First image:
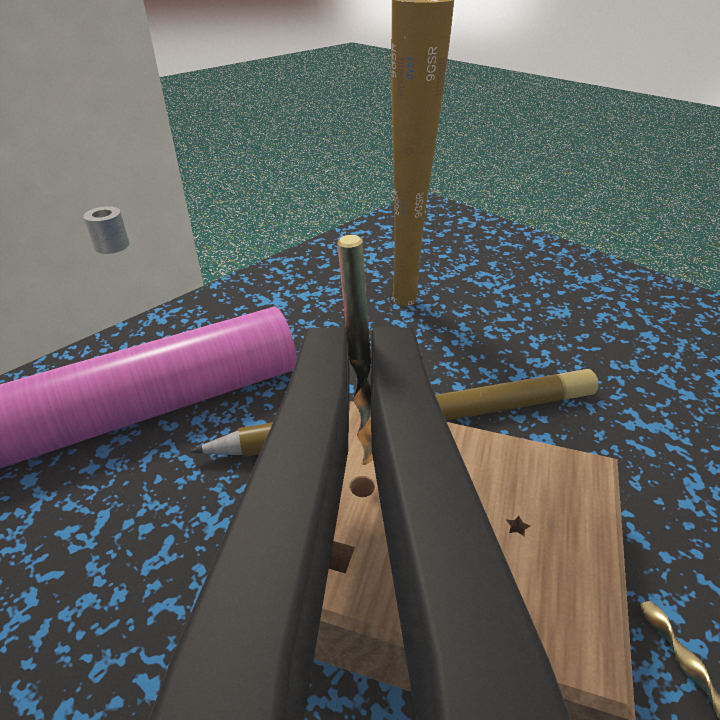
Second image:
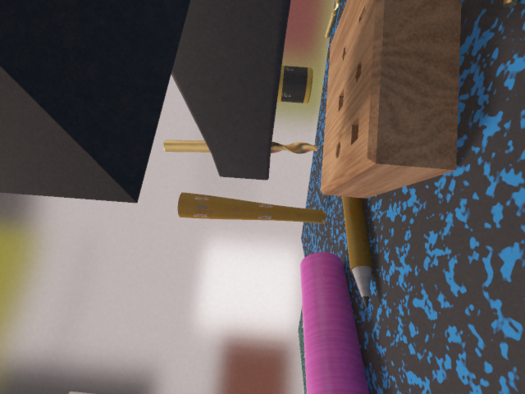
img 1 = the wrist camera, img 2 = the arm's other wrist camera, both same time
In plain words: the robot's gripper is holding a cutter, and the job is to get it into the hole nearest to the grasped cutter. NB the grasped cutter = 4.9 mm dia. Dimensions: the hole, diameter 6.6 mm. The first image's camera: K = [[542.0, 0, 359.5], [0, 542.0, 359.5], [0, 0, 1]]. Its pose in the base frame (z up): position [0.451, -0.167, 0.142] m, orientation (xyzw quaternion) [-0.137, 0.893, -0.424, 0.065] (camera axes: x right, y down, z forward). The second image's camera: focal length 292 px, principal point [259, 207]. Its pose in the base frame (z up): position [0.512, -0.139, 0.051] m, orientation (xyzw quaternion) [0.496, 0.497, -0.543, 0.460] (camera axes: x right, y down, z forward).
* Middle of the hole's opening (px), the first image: [362, 486]
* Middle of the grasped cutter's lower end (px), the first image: [368, 459]
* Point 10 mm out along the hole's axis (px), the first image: [362, 461]
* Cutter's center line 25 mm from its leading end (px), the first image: [362, 387]
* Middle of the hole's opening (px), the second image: [337, 149]
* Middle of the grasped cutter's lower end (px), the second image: [316, 148]
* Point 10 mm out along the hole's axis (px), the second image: [312, 147]
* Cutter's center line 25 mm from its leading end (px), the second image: [255, 147]
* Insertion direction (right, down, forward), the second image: [1.00, 0.08, -0.01]
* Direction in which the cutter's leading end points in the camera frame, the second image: [1.00, 0.02, 0.00]
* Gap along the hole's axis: 8.1 mm
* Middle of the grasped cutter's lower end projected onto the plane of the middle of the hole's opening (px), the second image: [336, 149]
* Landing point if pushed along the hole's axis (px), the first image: [368, 479]

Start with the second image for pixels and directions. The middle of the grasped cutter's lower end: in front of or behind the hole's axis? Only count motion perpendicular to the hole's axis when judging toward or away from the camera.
Behind

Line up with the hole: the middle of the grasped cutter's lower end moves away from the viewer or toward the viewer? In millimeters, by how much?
Toward, 2.9 mm

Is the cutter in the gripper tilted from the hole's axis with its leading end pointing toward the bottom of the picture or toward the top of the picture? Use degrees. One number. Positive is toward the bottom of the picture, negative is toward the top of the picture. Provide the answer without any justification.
-4

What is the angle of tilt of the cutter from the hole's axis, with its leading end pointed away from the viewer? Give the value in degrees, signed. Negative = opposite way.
1
